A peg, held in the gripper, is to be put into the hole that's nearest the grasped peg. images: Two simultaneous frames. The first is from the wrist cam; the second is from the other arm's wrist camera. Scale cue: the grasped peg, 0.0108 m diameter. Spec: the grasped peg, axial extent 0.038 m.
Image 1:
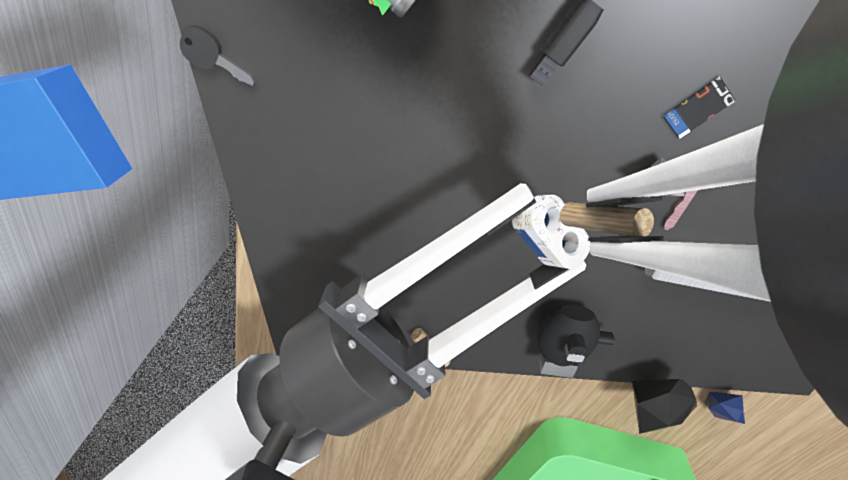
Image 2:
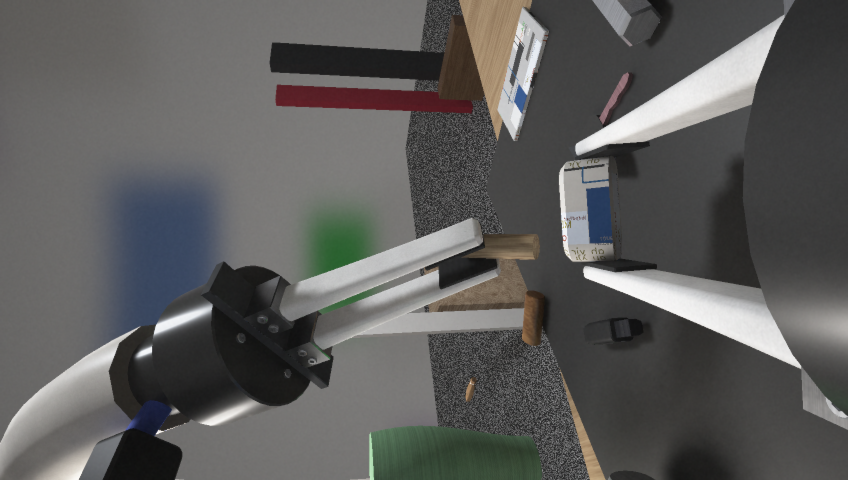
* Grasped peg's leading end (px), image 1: [569, 214]
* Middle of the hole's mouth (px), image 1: [554, 220]
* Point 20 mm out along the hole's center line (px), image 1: [586, 221]
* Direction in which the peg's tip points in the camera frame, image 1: [-0.42, -0.13, 0.90]
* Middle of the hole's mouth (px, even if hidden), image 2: [567, 234]
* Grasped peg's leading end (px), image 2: [536, 246]
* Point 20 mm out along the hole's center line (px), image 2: [520, 236]
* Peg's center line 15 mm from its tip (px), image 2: [502, 246]
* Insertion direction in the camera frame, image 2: [0.84, -0.05, -0.54]
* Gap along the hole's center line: 13.3 mm
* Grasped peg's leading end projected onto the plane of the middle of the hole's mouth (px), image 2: [568, 245]
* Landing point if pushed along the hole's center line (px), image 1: [548, 214]
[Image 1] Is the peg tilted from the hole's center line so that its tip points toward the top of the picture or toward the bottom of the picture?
Up
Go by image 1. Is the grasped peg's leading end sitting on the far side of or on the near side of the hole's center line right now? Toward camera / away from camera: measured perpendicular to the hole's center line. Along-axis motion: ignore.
Near side
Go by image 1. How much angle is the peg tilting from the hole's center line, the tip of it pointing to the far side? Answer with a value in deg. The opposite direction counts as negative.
-1
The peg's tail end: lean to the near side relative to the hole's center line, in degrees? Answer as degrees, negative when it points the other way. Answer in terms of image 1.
-1
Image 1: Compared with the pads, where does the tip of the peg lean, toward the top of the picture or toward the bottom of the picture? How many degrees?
8° up
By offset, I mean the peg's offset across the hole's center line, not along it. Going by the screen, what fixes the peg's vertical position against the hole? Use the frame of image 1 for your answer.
Bring it lower
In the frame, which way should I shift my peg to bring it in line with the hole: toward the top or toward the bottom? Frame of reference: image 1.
bottom
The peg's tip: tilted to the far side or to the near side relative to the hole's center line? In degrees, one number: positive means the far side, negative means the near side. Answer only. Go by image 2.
3
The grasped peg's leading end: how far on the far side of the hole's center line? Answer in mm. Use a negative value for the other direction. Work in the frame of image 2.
-0.3
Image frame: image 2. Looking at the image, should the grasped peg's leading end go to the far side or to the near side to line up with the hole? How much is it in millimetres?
0.3 mm to the far side
